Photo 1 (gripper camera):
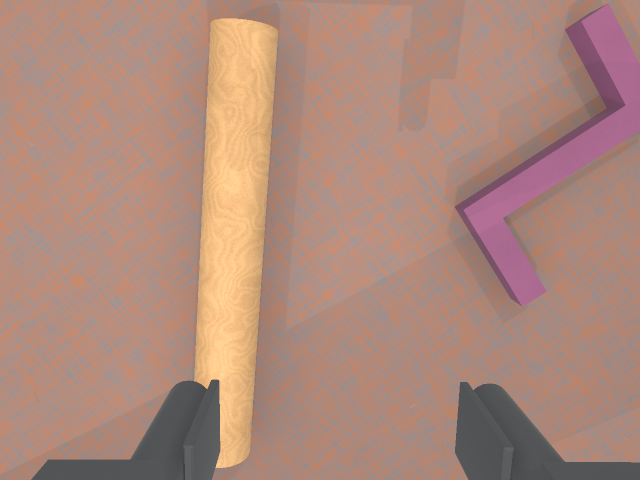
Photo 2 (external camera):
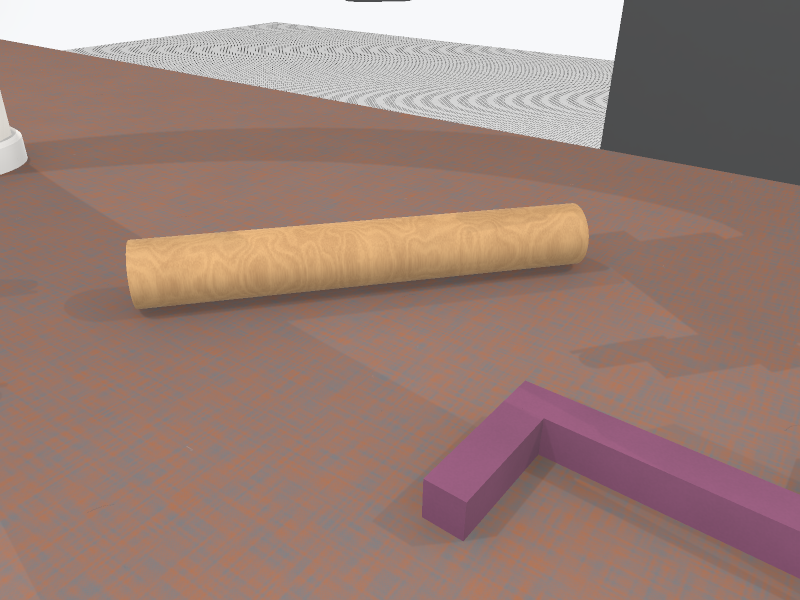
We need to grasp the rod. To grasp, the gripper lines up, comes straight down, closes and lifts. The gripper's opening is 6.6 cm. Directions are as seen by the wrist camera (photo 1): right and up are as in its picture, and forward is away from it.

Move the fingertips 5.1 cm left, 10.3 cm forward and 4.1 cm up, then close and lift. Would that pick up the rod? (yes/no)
no

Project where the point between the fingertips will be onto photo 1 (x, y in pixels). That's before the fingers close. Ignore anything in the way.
[226, 256]

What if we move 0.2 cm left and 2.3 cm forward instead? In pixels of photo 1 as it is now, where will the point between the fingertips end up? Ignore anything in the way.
[329, 391]
